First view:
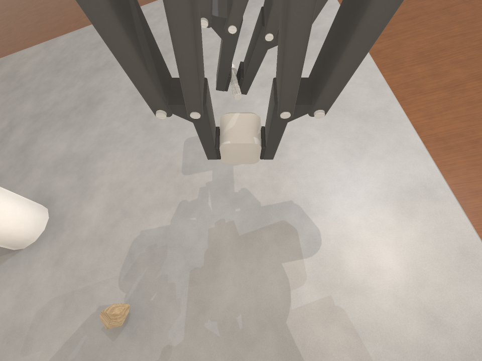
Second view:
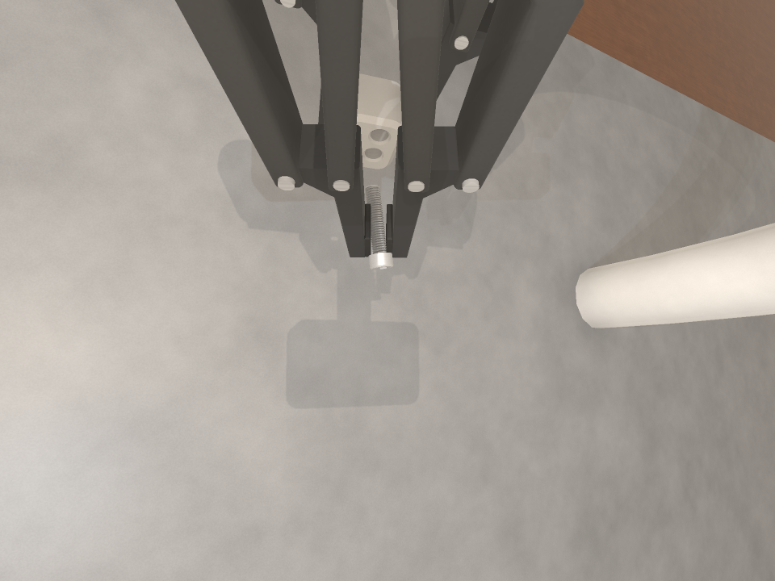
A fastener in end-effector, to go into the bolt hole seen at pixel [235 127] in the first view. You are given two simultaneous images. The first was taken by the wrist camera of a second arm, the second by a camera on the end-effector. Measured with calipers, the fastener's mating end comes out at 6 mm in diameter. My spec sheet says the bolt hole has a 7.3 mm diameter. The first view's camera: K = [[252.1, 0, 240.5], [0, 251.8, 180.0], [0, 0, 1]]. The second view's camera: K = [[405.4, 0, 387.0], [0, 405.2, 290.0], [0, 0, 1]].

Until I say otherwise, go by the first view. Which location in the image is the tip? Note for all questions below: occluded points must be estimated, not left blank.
(238, 97)

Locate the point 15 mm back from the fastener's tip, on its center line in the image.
(234, 83)

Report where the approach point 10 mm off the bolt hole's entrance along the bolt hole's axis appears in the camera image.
(235, 115)

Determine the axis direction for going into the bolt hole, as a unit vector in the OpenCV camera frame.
[0.00, 0.94, -0.33]

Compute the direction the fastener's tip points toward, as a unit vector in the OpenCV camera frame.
[0.18, 0.83, -0.53]

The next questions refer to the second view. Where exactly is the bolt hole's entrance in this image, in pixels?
(373, 155)

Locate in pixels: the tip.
(372, 187)

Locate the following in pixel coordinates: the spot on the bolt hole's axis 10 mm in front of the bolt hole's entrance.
(373, 174)

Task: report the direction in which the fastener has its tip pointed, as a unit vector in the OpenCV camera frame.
[-0.12, -0.99, 0.08]

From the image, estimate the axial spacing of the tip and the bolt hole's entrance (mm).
20.3

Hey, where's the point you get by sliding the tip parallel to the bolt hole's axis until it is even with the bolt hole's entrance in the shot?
(372, 145)

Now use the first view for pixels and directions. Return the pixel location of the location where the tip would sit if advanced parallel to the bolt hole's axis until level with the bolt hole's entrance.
(238, 123)

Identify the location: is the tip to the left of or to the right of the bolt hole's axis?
Right

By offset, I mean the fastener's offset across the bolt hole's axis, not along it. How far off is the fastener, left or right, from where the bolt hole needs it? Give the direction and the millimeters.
1.4 mm right

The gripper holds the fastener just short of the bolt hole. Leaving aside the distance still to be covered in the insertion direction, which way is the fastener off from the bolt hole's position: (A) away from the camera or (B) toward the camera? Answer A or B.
B

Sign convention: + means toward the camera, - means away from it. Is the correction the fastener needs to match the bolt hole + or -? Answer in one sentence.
The correction is -.

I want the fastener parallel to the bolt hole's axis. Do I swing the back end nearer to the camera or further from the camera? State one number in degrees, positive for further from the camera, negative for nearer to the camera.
-14

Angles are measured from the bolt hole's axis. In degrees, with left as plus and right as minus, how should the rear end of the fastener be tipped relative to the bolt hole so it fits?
-10°
